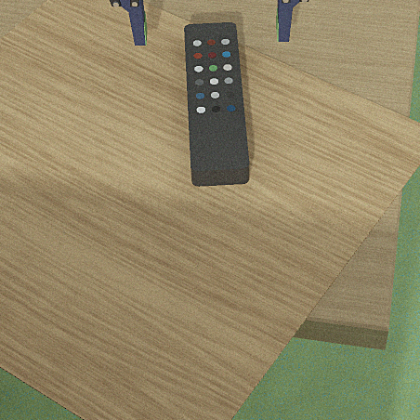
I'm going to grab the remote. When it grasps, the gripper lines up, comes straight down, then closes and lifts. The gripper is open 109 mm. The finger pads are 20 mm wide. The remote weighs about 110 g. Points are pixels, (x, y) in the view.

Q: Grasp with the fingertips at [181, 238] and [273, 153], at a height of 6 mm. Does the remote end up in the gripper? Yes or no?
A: No
